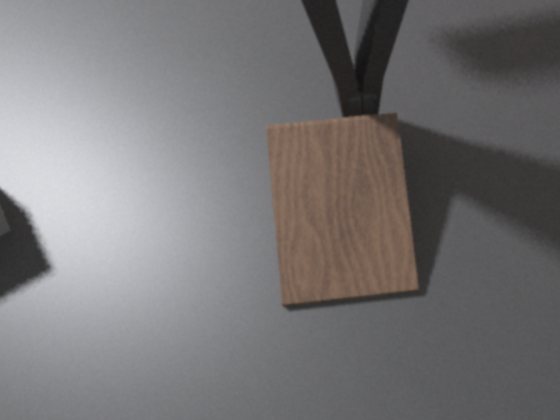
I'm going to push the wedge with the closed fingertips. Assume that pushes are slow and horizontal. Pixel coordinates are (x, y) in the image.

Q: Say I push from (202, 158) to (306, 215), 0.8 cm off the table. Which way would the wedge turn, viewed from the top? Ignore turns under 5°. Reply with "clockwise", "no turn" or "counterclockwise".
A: counterclockwise
